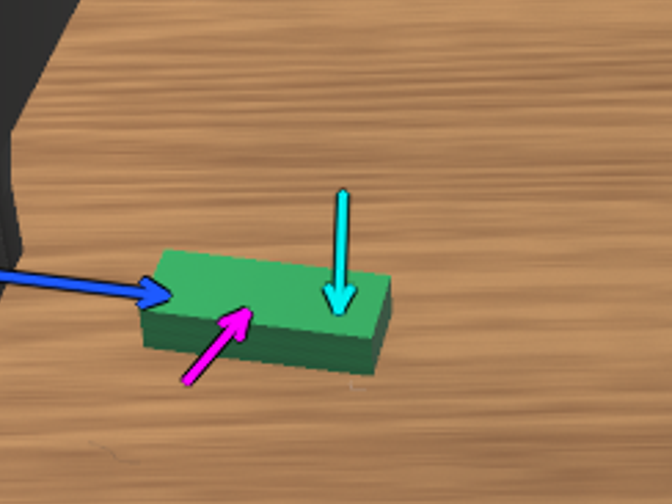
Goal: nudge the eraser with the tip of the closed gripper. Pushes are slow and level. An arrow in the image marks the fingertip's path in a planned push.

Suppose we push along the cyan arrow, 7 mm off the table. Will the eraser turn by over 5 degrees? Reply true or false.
true
